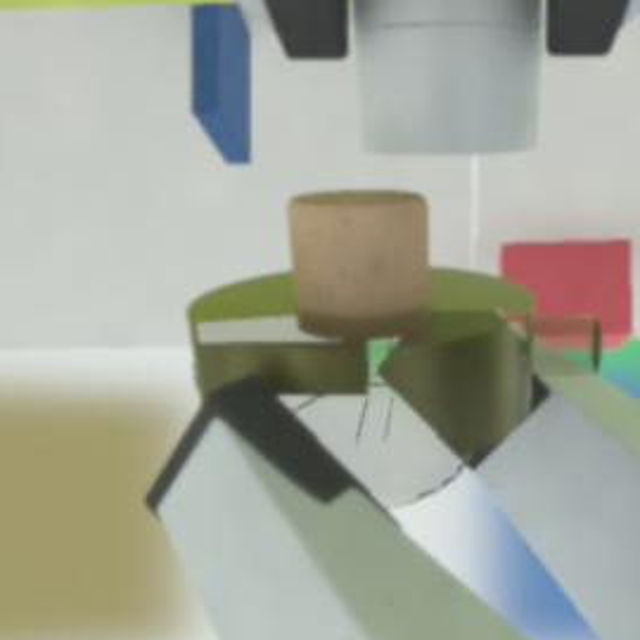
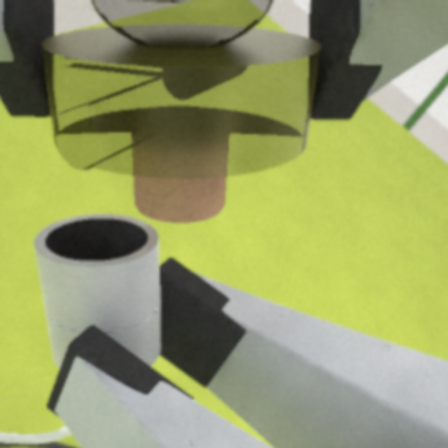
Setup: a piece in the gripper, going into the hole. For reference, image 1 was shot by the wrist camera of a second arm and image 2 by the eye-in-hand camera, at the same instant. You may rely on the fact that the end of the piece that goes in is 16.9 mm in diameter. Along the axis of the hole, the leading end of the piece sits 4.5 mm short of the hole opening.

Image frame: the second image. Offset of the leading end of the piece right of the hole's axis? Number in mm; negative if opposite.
15.6
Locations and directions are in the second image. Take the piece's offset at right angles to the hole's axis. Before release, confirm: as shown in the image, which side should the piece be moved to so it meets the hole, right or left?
Left
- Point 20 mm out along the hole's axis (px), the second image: x=86, y=121
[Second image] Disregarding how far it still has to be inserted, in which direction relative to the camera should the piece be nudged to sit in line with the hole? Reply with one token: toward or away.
toward
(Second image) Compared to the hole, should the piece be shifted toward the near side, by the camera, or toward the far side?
Toward the near side, 3.3 mm.
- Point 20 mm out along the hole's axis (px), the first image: x=449, y=301
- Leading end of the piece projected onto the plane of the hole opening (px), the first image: x=355, y=156
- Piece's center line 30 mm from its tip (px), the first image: x=370, y=429
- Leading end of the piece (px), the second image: x=179, y=205
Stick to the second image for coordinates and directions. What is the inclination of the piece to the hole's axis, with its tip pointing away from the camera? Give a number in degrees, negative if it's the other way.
0
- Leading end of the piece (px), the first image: x=357, y=197
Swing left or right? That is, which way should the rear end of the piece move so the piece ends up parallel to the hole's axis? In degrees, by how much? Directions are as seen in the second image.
0 degrees
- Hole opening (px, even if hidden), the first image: x=448, y=148
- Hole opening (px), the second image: x=97, y=238
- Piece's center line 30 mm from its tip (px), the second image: x=181, y=10
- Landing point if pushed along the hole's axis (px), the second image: x=179, y=229
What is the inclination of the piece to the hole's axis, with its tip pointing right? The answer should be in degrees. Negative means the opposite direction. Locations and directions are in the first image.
0
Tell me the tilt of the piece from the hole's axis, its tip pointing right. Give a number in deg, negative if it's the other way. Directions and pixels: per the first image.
0
